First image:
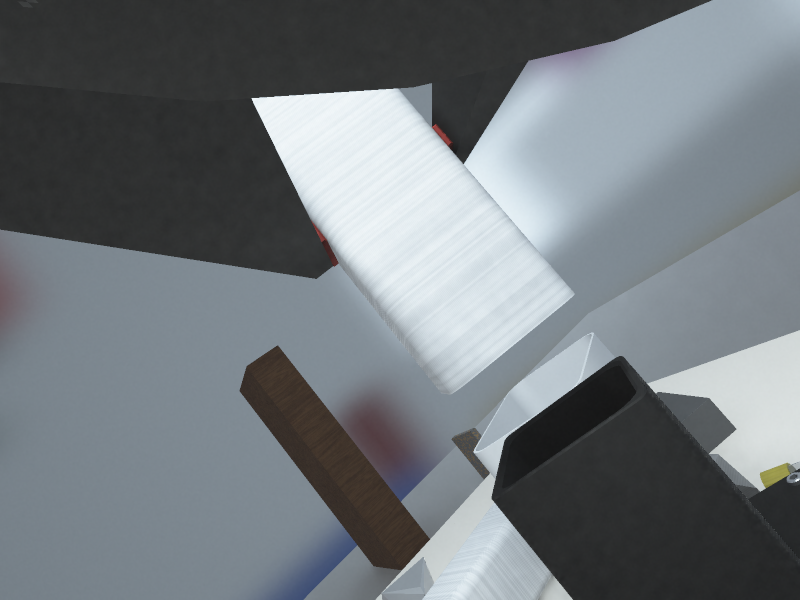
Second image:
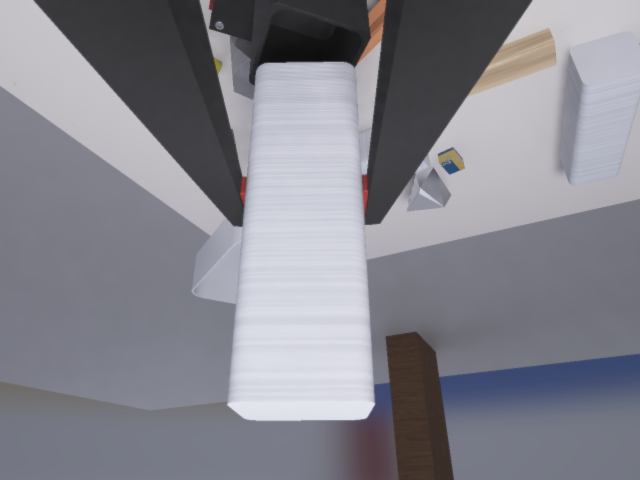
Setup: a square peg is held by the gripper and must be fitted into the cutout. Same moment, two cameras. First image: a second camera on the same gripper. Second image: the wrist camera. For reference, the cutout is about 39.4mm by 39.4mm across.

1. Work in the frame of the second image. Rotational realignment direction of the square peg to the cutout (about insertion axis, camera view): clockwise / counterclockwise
clockwise
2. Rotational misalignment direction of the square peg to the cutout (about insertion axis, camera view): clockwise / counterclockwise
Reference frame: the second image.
counterclockwise
